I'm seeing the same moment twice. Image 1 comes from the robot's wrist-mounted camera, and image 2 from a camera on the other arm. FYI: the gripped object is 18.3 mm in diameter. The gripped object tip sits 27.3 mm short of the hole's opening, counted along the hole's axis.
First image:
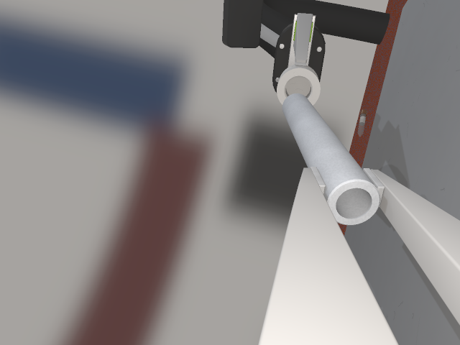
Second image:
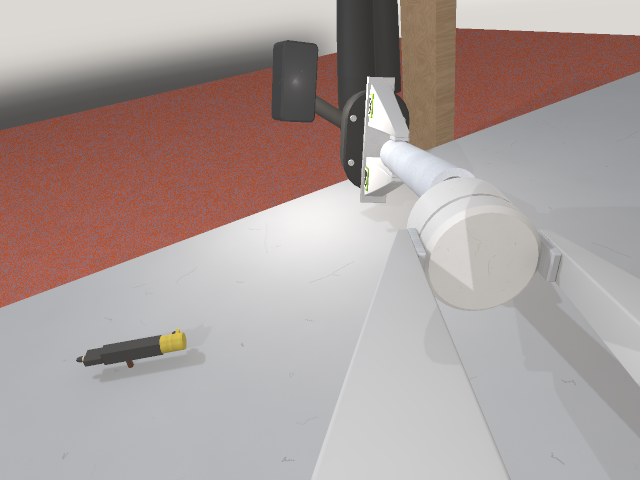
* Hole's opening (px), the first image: (298, 90)
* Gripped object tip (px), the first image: (295, 106)
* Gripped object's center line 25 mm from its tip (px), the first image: (302, 117)
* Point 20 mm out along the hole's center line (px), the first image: (298, 96)
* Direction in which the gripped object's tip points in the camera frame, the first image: [0.01, -0.43, 0.90]
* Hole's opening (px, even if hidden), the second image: (458, 226)
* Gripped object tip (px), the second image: (453, 193)
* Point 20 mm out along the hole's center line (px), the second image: (442, 203)
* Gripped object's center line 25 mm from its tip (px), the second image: (436, 182)
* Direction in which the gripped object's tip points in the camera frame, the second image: [0.02, 0.29, -0.96]
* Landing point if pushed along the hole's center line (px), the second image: (477, 223)
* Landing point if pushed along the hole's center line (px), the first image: (296, 98)

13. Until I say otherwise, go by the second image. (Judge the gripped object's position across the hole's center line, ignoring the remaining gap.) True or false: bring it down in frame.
True

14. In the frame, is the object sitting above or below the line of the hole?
Above

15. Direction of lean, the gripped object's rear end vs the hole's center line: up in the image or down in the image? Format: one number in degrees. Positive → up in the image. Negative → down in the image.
-9

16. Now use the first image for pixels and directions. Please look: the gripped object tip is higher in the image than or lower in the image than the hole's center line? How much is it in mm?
5.8 mm lower

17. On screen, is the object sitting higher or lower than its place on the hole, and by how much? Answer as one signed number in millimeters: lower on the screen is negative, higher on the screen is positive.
-5.8 mm
